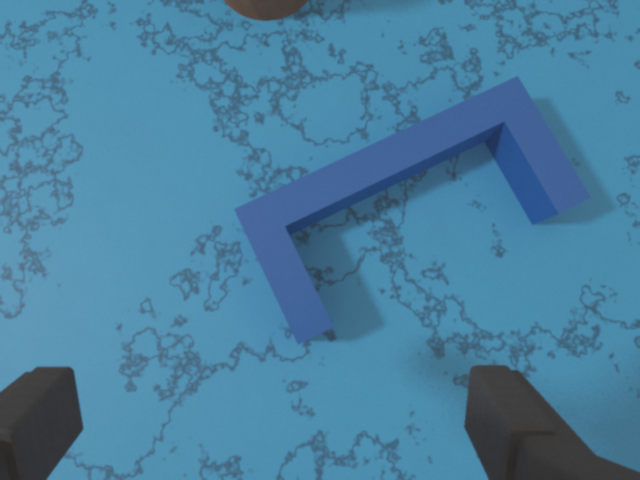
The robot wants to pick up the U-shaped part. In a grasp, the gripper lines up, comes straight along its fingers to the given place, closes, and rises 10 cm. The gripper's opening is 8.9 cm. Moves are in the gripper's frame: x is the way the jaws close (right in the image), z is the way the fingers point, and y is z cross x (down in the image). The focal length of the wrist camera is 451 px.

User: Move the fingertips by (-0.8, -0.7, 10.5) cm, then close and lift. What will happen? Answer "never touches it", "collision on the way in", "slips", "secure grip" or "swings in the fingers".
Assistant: secure grip

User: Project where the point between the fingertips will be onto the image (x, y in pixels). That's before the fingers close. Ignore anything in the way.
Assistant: (278, 243)

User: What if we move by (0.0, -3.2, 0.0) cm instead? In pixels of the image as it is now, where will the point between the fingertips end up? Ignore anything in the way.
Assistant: (269, 267)

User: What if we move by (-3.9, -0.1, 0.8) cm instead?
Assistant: (118, 375)

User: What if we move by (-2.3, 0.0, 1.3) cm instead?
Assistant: (188, 367)

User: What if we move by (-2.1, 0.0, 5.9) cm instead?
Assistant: (230, 298)
